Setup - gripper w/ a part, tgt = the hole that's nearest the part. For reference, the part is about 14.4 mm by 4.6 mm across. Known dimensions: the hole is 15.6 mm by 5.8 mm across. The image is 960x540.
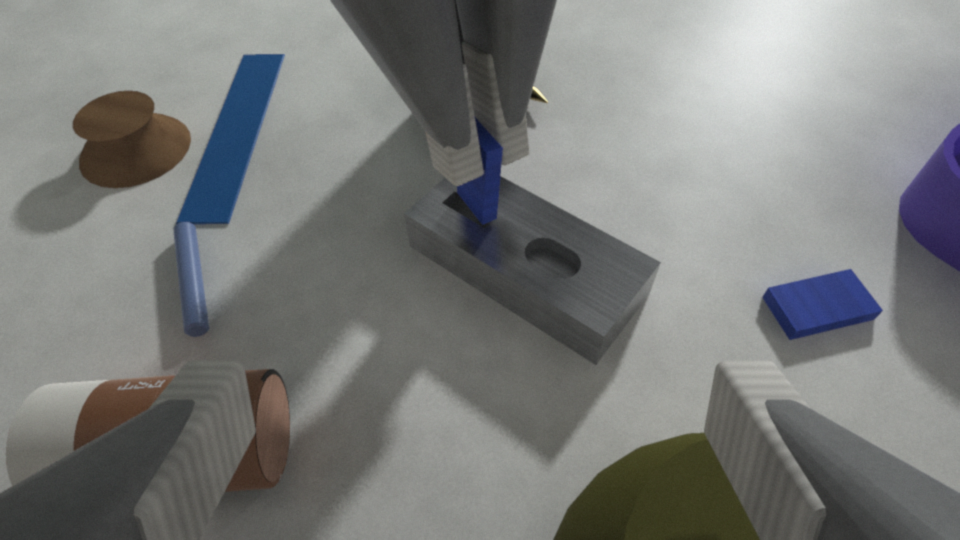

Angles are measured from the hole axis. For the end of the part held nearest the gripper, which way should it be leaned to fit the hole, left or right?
left
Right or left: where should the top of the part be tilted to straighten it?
left
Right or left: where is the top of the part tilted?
right
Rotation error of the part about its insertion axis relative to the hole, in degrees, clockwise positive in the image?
+21
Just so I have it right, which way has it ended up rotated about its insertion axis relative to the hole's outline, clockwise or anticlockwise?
Clockwise
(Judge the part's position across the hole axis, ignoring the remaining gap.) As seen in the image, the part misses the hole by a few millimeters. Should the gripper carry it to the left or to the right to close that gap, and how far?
To the left, 2 mm
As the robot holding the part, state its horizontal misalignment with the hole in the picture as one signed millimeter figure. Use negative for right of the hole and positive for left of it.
-2 mm
